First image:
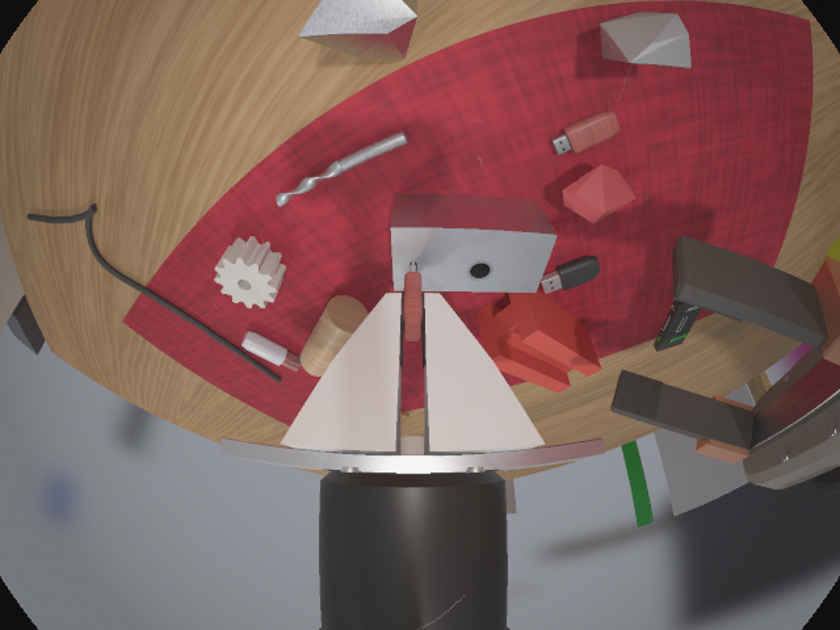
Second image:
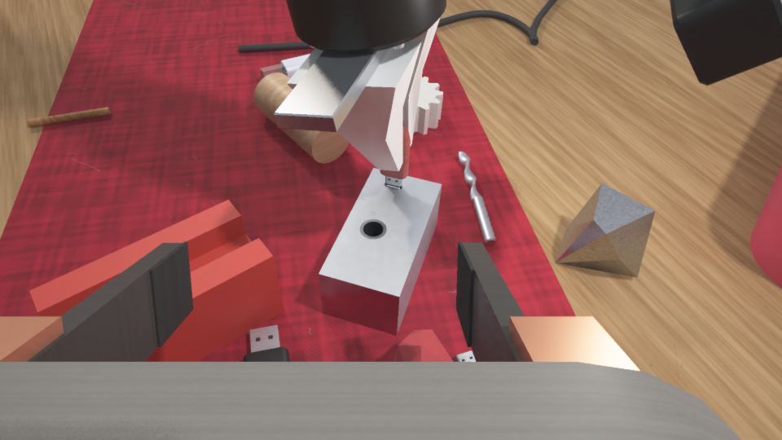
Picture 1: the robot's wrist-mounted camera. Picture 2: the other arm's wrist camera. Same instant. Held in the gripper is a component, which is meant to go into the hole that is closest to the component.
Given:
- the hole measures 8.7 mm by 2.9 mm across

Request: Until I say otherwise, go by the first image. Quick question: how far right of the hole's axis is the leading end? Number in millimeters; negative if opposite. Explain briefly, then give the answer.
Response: Leading end at (413, 271), hole at (413, 269)
Gap along the axis ≈ 1.4 mm
Pushed straight in, it lands at (413, 269)
Its miss has a component of 0.0 px right
Scale that way ≈ 2.29 px/mm
Offset = 0.0 / 2.29 = 0.0 mm
=> 0.0

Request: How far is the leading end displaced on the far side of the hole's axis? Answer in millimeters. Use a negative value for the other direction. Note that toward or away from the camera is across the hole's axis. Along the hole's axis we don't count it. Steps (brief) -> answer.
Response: The first image: leading end at (413, 271), hole at (413, 269)
The second image: leading end at (393, 183), hole at (393, 185)
Let g be the gap along the axis, d the offset away from the first image's camera, and s the offset to the right in the first image
s ≈ 0.0 mm
In the first image it looks 0.9 mm out along the axis: 0.66 g + 0.76 d = 0.9
In the second image it looks 0.0 mm across the axis (right is positive): -0.96 d - 0.28 s = 0.0
Solving: g = 1.4 mm, d = 0.0 mm
=> 0.0
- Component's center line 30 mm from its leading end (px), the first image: (412, 325)
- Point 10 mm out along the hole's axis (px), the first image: (413, 285)
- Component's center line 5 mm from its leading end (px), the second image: (393, 176)
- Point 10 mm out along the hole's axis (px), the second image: (394, 170)
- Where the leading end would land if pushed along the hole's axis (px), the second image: (393, 185)

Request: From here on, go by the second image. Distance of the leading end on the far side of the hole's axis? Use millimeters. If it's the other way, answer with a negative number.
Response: 0.0
